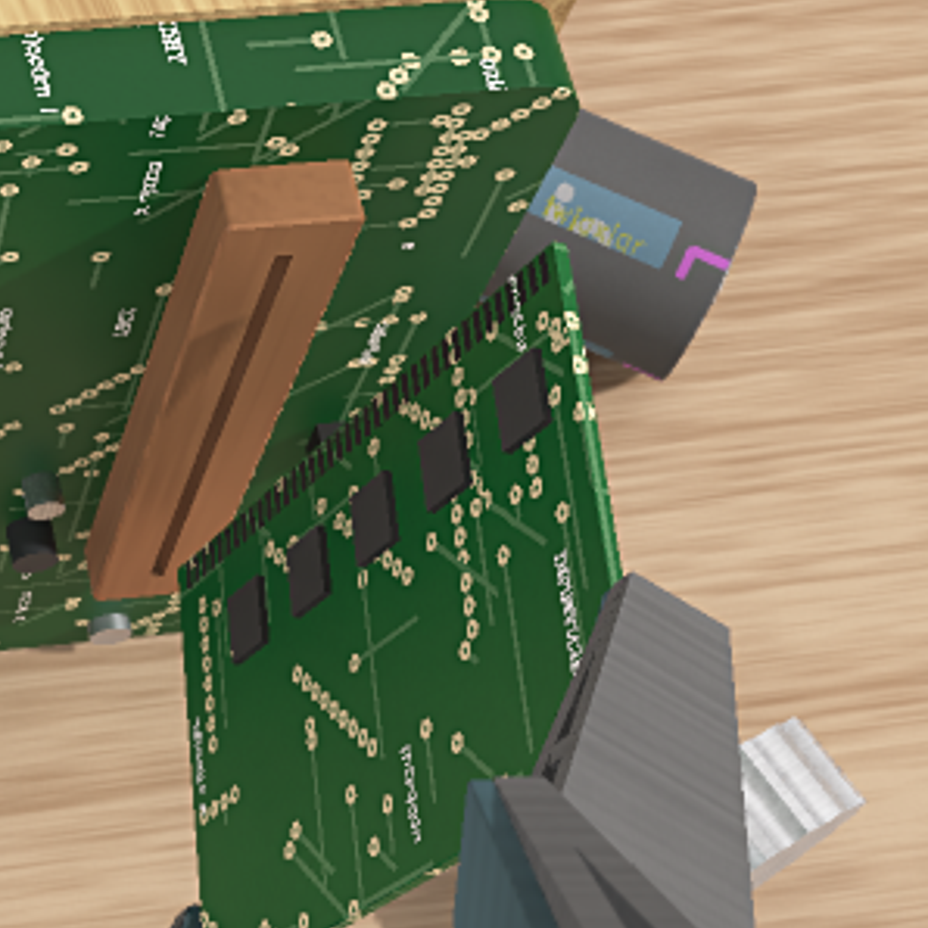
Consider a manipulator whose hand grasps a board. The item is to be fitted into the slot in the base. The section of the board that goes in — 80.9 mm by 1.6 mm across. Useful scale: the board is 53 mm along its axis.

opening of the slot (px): [212, 434]
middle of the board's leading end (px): [350, 423]
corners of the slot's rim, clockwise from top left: [272, 263], [290, 262], [165, 571], [150, 572]
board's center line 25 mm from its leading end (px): [373, 632]
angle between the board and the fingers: 24 degrees
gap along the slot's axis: 7.1 mm
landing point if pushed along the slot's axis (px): [335, 366]
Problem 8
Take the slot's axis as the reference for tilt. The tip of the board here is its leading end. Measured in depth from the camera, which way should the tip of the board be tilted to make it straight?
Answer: Toward the camera
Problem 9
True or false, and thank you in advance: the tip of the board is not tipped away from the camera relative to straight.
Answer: False
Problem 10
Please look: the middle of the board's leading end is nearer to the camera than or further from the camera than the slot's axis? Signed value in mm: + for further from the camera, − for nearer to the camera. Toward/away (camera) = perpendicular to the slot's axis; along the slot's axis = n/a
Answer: -10.3
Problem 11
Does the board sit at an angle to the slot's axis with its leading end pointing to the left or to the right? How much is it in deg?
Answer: 7 degrees right
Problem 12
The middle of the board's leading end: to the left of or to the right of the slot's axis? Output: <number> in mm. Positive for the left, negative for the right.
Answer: -15.3
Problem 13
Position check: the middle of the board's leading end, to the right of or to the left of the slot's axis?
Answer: right
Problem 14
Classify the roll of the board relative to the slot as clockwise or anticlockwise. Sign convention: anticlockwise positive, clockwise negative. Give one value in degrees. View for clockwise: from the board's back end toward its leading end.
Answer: -17
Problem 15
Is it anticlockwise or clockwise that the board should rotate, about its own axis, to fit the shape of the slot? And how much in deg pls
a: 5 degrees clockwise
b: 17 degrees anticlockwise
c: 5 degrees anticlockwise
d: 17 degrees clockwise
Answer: b
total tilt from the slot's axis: 8 degrees
